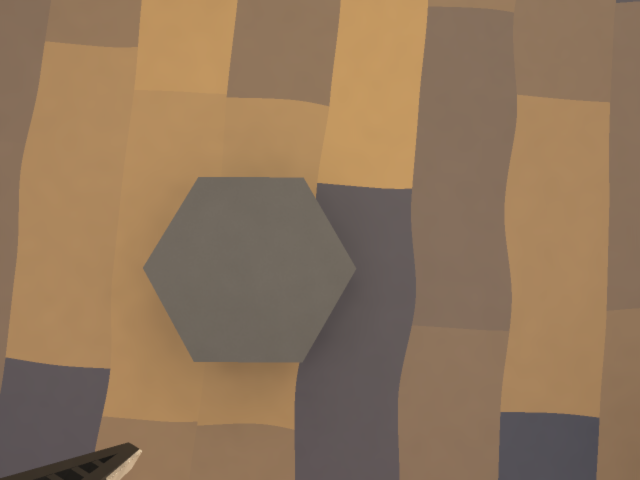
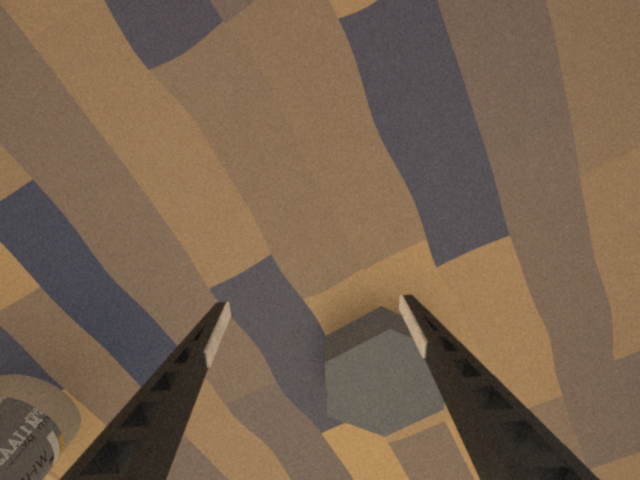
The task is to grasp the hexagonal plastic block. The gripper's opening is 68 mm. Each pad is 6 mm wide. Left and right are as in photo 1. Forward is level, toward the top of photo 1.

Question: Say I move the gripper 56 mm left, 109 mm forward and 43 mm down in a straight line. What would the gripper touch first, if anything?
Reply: The hexagonal plastic block
